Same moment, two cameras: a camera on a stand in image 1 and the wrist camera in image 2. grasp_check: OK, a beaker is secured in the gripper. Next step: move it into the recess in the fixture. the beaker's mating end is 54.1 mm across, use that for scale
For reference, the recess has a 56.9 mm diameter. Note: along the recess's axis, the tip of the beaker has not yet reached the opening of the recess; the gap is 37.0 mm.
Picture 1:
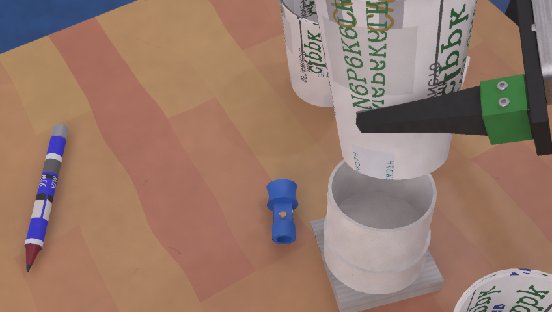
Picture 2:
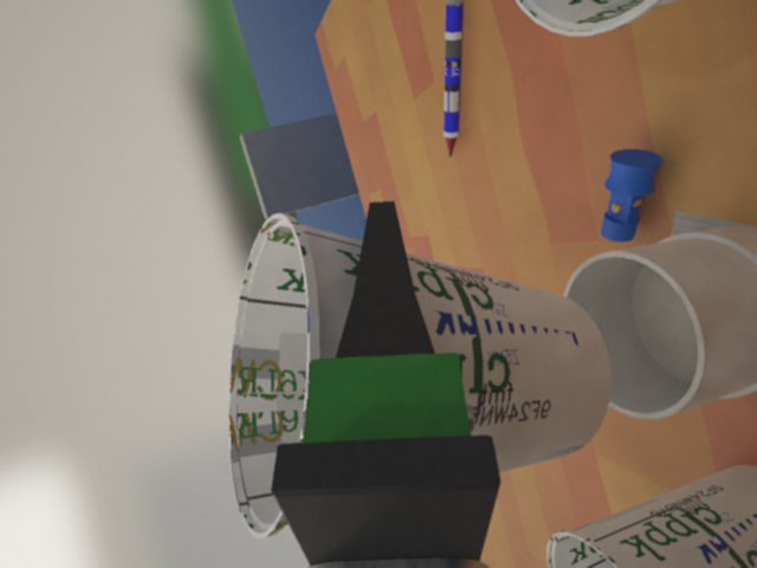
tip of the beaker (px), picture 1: x=394, y=149
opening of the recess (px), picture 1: x=381, y=188
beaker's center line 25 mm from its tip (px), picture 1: x=394, y=107
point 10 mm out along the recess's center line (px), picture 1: x=383, y=176
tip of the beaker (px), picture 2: x=541, y=372
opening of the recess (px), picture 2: x=621, y=334
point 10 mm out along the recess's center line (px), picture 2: x=600, y=340
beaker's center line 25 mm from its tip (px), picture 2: x=481, y=371
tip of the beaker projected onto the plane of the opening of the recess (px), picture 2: x=623, y=349
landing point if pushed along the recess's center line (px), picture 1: x=388, y=194
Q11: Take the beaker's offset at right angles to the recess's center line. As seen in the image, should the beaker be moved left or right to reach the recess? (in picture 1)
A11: Left
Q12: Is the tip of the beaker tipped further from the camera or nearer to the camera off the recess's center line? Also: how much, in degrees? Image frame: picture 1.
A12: 14° nearer
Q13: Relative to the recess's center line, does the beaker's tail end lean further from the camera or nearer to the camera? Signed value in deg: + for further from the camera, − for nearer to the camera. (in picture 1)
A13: 14
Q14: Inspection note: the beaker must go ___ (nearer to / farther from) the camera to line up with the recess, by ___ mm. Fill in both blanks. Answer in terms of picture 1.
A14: Farther from, 4.0 mm
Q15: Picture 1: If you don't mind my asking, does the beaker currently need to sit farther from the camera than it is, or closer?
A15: farther
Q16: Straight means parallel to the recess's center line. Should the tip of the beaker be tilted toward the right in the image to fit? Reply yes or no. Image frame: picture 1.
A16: no
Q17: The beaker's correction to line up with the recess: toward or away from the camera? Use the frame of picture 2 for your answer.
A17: Toward
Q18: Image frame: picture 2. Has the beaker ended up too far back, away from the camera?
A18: Yes
